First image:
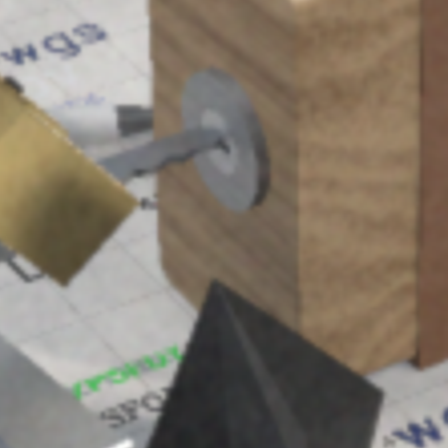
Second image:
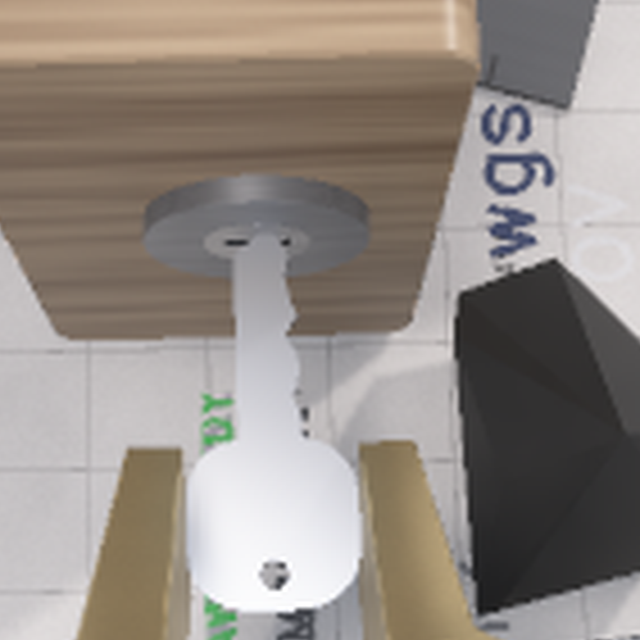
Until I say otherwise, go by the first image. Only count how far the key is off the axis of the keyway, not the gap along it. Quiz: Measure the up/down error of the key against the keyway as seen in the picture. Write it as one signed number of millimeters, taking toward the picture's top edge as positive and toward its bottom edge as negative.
+1 mm
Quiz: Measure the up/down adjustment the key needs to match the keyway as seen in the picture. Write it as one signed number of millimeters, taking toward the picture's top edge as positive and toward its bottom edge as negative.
-1 mm
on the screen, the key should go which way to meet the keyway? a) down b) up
a
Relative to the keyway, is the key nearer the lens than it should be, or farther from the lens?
Nearer
